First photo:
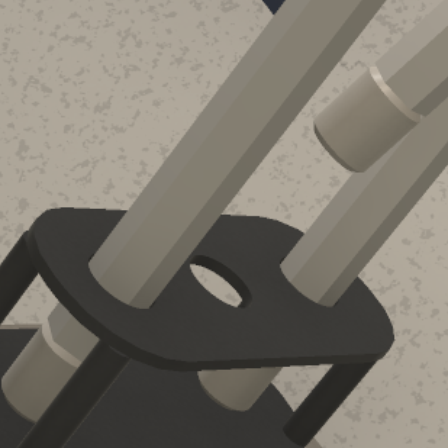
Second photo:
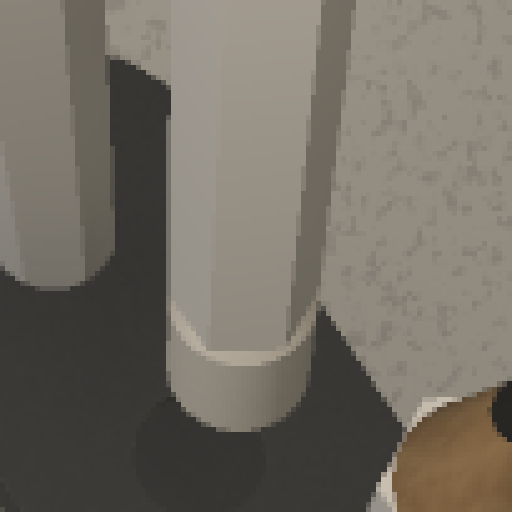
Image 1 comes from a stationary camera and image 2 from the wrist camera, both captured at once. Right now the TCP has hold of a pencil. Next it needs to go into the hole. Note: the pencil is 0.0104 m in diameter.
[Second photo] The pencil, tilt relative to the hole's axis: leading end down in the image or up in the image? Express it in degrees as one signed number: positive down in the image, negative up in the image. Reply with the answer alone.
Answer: 11

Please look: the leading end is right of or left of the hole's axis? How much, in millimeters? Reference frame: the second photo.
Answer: Right, 2 mm

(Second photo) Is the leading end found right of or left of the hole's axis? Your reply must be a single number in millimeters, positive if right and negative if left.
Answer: 2

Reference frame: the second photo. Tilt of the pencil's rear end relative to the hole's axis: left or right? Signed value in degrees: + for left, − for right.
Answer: 0

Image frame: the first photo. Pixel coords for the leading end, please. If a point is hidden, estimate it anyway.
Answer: (334, 149)

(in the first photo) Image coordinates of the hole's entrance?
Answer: (221, 281)

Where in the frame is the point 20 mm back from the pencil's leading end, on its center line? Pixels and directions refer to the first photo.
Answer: (438, 55)

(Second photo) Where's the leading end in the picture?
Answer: (238, 371)

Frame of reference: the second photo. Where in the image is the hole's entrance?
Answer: (199, 453)

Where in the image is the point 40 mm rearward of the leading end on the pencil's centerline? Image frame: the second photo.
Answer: (258, 78)

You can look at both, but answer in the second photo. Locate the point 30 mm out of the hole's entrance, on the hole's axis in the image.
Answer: (208, 363)

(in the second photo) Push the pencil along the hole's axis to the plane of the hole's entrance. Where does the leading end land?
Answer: (226, 454)

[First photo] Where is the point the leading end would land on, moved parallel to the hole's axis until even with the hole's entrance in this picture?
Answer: (223, 290)

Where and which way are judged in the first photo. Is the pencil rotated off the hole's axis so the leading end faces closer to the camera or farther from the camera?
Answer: Closer

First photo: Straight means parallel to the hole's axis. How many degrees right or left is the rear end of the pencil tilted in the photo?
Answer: 10° right.

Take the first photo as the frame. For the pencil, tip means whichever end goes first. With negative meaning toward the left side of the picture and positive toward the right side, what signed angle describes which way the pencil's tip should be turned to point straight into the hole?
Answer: +10°
